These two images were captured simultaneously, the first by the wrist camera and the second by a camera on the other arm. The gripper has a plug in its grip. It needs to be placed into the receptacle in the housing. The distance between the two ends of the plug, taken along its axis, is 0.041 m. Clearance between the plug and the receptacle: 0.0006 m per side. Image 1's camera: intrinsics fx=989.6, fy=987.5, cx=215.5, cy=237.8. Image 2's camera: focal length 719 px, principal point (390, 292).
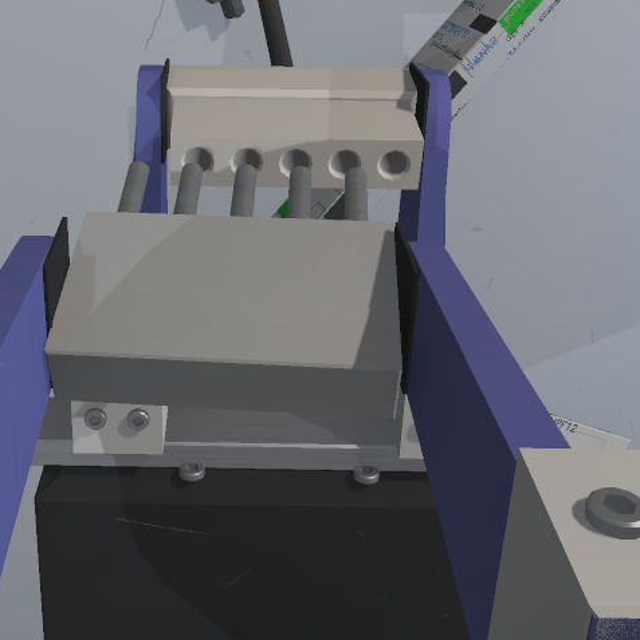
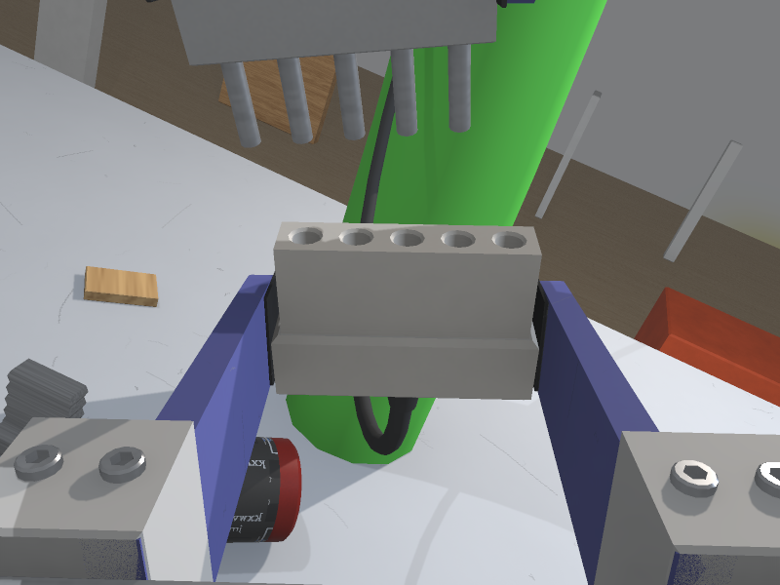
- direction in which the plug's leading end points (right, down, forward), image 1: [0.09, -0.66, 0.74]
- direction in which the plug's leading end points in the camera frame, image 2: [0.07, 0.71, 0.70]
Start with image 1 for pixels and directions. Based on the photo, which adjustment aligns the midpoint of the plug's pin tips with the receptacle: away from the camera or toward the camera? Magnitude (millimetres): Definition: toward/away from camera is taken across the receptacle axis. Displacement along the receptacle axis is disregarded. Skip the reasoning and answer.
away, 7 mm
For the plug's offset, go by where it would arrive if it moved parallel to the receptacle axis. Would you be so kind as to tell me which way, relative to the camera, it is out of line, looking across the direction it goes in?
Toward the camera
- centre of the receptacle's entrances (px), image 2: (407, 237)
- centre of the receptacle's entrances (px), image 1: (295, 163)
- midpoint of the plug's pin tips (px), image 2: (354, 134)
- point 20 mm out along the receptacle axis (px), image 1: (303, 225)
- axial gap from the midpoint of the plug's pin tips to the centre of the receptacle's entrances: 15 mm
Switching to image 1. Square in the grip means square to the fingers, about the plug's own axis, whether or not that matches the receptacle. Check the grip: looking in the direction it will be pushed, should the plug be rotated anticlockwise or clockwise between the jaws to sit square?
It should be rotated clockwise between the jaws.
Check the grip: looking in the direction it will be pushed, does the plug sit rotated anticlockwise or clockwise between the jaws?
It sits rotated anticlockwise between the jaws.
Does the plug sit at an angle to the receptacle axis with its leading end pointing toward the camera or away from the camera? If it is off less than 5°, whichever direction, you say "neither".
toward
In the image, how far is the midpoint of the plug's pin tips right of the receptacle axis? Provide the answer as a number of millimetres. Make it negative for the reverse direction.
-8
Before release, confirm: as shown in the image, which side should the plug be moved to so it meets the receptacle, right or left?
Right
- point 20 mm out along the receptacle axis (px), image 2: (410, 114)
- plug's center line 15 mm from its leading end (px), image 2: (342, 40)
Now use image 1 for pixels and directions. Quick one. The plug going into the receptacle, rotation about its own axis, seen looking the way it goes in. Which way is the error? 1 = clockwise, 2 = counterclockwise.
2
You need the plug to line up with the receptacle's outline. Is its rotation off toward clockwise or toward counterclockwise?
It's off toward counterclockwise.
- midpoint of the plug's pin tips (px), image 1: (246, 172)
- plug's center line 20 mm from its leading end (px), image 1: (235, 264)
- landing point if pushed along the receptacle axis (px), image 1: (245, 131)
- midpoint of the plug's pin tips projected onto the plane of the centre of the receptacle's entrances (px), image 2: (356, 219)
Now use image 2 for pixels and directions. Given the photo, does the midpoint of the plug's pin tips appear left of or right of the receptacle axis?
left
